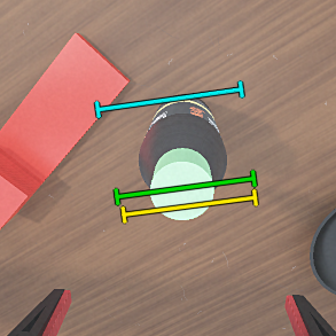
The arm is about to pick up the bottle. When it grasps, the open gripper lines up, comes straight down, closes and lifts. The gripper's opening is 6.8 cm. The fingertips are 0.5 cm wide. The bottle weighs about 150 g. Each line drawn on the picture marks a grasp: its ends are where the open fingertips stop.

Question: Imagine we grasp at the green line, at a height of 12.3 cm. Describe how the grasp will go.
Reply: It's held firmly, and lifts cleanly.
